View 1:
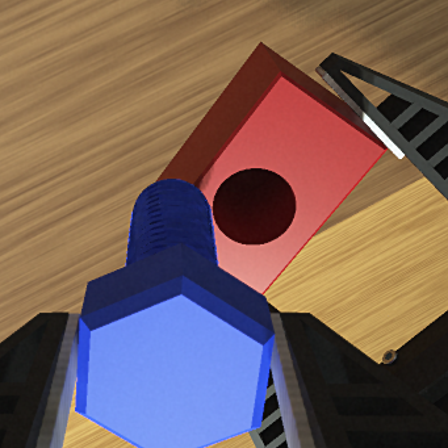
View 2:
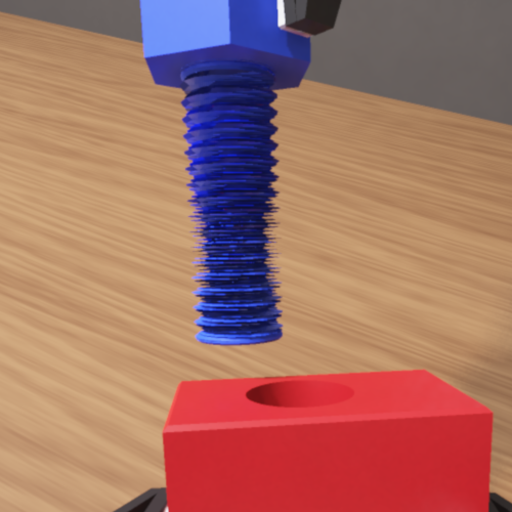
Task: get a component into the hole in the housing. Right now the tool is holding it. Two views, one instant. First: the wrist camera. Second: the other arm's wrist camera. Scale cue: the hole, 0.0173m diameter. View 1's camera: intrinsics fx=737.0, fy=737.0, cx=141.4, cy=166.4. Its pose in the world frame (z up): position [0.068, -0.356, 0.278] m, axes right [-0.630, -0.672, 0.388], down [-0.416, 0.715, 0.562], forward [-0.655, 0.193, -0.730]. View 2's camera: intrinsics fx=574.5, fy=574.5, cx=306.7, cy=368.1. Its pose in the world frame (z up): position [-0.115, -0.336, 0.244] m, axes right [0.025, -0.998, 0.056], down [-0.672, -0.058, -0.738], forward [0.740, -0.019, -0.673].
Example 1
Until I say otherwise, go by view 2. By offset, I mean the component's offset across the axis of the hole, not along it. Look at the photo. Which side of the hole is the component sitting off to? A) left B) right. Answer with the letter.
A
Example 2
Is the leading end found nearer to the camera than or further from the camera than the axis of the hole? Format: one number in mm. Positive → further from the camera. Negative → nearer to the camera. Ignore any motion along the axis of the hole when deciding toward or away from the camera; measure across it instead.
14.1
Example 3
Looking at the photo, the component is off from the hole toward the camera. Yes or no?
No
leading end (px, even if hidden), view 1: (171, 214)
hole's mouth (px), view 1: (254, 207)
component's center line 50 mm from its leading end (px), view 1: (172, 359)
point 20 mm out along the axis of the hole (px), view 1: (266, 249)
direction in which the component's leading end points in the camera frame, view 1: [0.04, -0.33, 0.94]
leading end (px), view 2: (239, 338)
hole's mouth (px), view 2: (300, 392)
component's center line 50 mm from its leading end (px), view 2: (226, 31)
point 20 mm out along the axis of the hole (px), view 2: (297, 264)
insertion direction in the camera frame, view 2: [0.02, 0.98, 0.21]
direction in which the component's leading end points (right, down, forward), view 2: [0.02, 0.98, 0.21]
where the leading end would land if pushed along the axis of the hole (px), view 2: (241, 375)
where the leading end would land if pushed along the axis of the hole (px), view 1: (171, 201)
